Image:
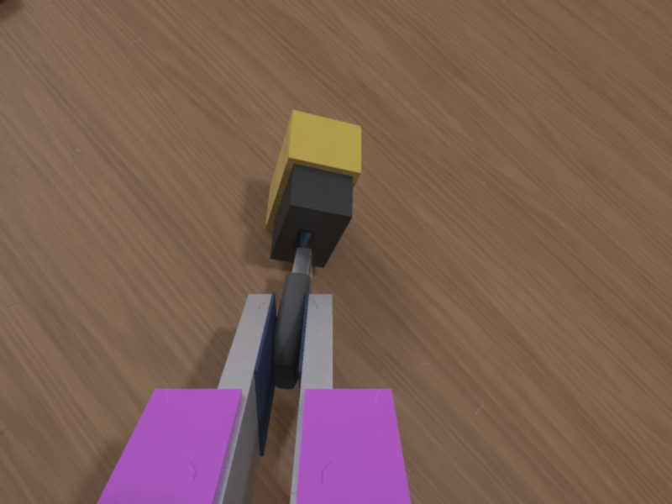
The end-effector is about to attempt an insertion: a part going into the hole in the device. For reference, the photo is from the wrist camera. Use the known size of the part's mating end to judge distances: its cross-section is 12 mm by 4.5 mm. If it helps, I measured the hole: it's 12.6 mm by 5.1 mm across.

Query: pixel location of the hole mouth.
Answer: (302, 243)
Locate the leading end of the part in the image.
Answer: (304, 261)
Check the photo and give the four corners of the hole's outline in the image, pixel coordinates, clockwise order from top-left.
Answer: (299, 230), (315, 233), (305, 254), (290, 251)
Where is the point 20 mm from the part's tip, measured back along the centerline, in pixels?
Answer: (295, 313)
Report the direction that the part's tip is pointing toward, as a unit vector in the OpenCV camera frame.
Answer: [0.09, -0.71, 0.69]
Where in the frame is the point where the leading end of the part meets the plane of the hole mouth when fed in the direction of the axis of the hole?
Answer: (305, 247)
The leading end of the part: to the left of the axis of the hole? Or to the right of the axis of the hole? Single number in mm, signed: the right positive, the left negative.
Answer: +1.1
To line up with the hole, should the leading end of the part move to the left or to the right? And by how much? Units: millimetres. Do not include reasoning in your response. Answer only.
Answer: 1.1 mm left
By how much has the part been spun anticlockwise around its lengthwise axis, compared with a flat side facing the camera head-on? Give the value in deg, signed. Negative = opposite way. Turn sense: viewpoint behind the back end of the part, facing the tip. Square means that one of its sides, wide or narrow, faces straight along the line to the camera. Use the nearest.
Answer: +8
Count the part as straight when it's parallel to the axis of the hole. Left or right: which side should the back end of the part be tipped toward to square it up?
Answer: Right
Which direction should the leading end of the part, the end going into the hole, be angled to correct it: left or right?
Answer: left
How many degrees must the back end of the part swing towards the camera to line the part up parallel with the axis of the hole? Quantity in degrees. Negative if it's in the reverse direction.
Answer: -12
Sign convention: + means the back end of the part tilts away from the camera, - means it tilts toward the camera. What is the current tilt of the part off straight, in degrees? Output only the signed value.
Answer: -12
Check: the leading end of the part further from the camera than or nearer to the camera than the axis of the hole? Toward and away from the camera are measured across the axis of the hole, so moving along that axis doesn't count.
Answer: Further
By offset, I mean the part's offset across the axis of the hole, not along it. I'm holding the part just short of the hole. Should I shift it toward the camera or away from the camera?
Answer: I should shift it toward the camera.
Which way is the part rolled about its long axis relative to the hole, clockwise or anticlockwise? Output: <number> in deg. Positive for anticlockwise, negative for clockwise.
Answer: +16
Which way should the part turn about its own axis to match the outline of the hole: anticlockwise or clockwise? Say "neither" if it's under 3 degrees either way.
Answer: Clockwise
